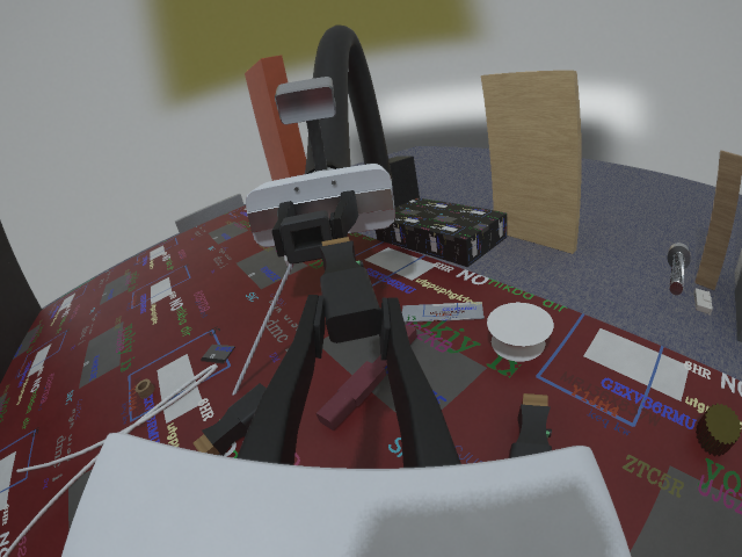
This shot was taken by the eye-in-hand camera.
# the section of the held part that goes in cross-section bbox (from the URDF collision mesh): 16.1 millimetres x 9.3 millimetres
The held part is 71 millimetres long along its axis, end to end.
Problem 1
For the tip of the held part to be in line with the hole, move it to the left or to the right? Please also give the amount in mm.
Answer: Left, 17.7 mm

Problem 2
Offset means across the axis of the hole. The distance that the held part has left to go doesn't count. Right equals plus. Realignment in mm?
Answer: -17.7 mm

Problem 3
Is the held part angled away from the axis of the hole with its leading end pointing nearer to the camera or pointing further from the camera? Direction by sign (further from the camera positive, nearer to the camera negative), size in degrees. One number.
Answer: -11

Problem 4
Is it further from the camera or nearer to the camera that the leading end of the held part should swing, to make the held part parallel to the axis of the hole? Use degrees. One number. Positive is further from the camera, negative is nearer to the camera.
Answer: 11

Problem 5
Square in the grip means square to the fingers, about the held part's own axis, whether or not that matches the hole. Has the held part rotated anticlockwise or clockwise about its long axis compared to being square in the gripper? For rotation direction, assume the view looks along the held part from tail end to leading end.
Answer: Anticlockwise

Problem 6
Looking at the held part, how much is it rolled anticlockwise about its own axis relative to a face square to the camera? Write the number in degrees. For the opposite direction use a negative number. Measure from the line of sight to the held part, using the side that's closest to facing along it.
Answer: -3
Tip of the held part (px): x=336, y=245
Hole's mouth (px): x=307, y=238
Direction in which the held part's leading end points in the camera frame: [-0.20, -0.57, 0.80]
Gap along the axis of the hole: 10.0 mm
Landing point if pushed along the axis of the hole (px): x=335, y=240
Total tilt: 11°
